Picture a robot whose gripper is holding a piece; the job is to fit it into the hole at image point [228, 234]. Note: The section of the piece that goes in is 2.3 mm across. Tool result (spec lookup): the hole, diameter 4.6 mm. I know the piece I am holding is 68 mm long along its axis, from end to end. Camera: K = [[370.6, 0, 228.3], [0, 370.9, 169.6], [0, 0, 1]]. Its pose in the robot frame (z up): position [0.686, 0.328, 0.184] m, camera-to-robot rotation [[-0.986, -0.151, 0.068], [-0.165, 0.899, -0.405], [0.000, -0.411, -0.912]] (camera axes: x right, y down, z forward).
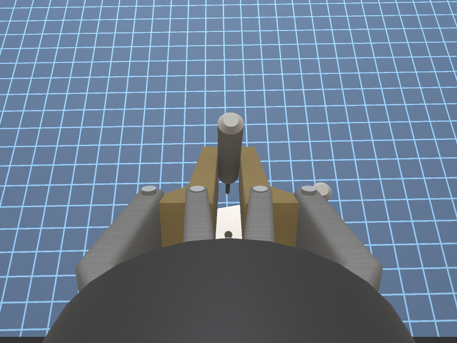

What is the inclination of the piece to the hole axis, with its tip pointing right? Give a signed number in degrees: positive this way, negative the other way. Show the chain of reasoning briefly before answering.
Tip at (227, 194)
50 mm back along its center line: (229, 145)
If it were straight, that would be at (227, 150)
The difference has a component of 2.7 px right
At about 2.51 px/mm, that's 2.7 / 2.51 = 1.1 mm
Its tail end leans asin(1.1 / 50) = 1° that way, so its tip points left
So: -1
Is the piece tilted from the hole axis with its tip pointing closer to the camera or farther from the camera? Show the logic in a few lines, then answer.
Tip at (227, 194)
50 mm back along its center line: (229, 145)
If it were straight, that would be at (227, 150)
The difference has a component of 4.1 px farther from the camera
At about 2.23 px/mm, that's 4.1 / 2.23 = 1.8 mm
Its tail end leans asin(1.8 / 50) = 2° that way, so its tip points closer to the camera
So: Closer
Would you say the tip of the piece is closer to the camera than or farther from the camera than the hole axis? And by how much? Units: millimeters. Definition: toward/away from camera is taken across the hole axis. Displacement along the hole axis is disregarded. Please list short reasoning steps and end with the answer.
Tip at (227, 194), hole at (228, 234)
Gap along the axis ≈ 34.3 mm
Pushed straight in, it lands at (227, 214)
Its miss has a component of 20.7 px farther from the camera
Scale that way ≈ 1.63 px/mm
Offset = 20.7 / 1.63 = 12.7 mm
So: Farther, 12.7 mm
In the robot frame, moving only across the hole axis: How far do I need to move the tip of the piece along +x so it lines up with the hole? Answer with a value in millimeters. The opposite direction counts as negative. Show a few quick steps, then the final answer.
Move right ≈ 0.3 mm, along [-0.98, -0.17, 0.00]
Move farther from the camera ≈ -12.7 mm, along [0.17, -0.98, 0.00]
x: 0.3 × -0.98 + -12.7 × 0.17 = -2.5 mm
So: -2.5
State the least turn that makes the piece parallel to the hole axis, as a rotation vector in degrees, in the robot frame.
[-2, 1, 0]
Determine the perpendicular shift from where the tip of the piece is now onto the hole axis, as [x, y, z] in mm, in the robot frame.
[-2.5, 12.5, 0.0]
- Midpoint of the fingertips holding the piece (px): (228, 168)
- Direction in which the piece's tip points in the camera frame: [-0.02, 0.44, 0.90]
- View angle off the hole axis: 14 deg
